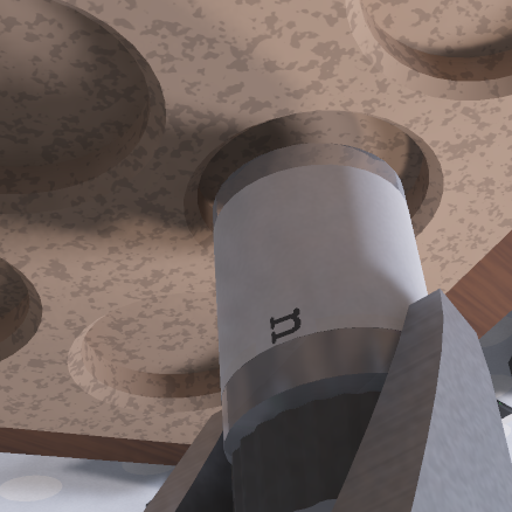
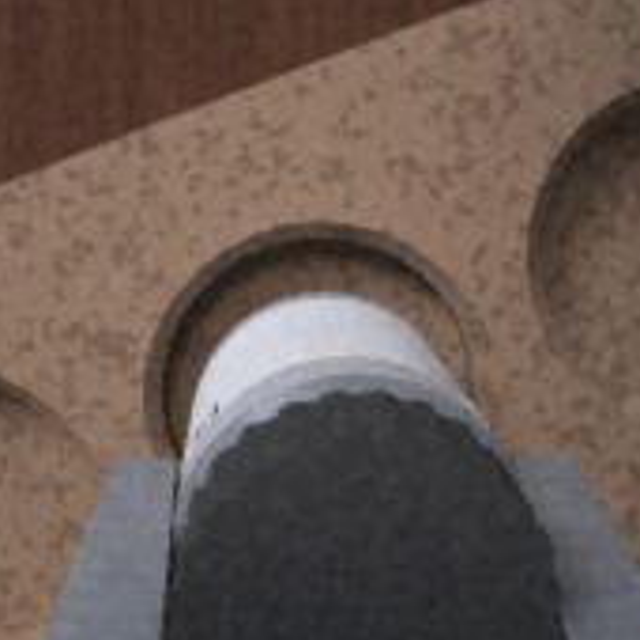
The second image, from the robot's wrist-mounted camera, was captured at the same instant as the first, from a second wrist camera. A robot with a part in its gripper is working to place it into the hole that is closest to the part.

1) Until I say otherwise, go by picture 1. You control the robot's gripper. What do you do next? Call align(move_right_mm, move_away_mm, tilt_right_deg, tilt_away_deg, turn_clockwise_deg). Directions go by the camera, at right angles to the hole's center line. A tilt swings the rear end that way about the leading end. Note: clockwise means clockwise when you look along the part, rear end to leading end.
align(1.3, 1.4, 0, 0, 0)

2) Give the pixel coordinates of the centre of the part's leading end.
(309,198)

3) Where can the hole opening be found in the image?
(318,202)

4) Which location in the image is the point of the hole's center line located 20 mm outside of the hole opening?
(334,307)

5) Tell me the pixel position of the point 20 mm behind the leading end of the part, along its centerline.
(324,304)

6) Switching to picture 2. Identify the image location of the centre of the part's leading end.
(322,415)

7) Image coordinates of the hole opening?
(319,399)

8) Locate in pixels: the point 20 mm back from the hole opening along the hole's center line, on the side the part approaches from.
(331,451)

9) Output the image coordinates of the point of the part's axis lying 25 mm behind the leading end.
(338,488)

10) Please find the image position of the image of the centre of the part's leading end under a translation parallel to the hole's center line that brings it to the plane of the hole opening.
(321,415)

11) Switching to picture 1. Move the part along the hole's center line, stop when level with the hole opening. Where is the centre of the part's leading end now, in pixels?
(309,198)
